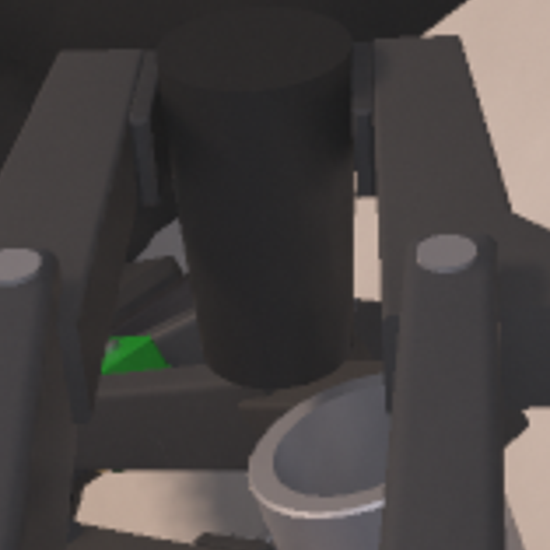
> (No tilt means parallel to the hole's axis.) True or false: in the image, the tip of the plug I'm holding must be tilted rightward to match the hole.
True

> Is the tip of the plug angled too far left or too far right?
Too far left

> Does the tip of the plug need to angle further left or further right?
Further right

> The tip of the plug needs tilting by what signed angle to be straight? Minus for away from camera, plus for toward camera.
+7.6°

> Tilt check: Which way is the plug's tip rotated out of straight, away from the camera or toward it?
The tip is rotated 7.6° away from the camera.

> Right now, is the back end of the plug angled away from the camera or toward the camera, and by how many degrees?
Toward the camera, 7.6 degrees

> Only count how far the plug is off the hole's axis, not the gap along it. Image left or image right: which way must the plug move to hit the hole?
Image right

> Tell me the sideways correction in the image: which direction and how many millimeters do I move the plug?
Right, 4.2 mm

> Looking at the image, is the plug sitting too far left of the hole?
Yes

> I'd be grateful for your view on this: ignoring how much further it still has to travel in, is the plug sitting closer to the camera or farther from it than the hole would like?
farther

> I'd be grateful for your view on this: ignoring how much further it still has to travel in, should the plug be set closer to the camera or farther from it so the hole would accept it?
closer

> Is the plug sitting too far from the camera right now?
Yes
